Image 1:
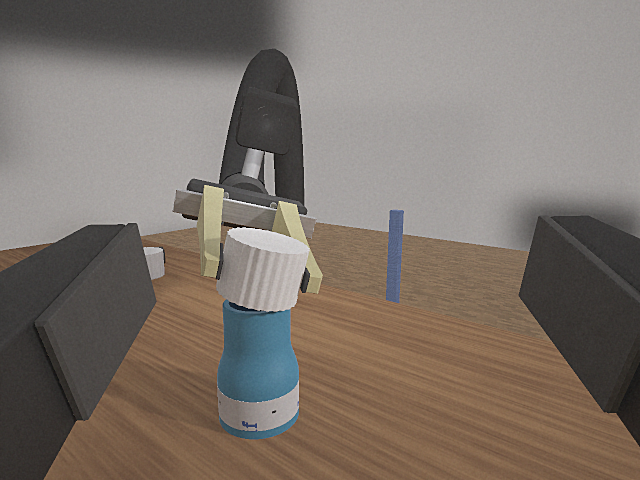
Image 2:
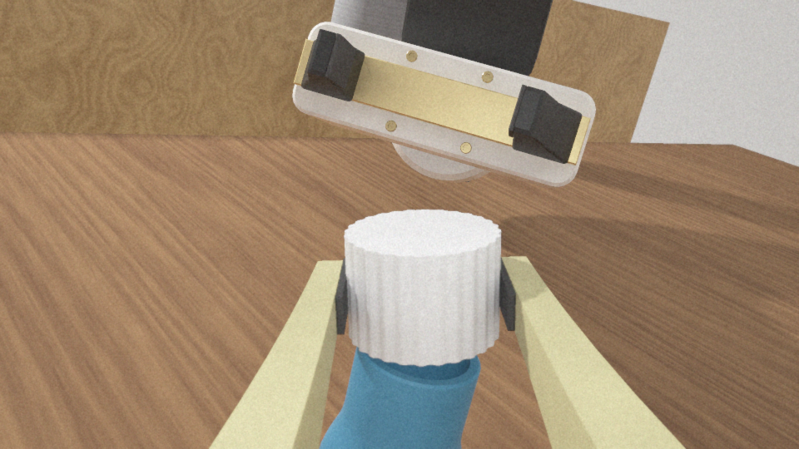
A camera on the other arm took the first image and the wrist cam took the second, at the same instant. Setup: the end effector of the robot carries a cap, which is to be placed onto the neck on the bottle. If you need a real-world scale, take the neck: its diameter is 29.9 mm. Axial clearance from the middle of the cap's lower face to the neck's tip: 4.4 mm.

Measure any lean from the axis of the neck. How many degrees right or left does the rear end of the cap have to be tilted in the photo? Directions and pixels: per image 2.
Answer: 14° right.
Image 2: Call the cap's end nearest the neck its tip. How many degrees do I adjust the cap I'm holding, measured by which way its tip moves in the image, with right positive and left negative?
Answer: -14°
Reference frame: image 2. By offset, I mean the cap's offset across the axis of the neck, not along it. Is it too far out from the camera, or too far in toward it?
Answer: Too far out from the camera, 2.0 mm.
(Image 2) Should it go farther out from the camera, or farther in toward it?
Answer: Farther in toward the camera, 2.0 mm.
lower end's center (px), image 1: [256, 293]
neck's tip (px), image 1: [256, 301]
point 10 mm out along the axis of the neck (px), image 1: [256, 279]
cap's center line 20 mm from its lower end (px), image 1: [266, 250]
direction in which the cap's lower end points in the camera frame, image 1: [-0.24, 0.95, 0.21]
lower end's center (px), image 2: [423, 329]
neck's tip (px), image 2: [420, 350]
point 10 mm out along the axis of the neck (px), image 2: [429, 313]
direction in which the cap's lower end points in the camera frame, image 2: [0.02, 0.96, 0.28]
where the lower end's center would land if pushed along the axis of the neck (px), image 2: [419, 345]
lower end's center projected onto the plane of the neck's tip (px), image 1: [257, 302]
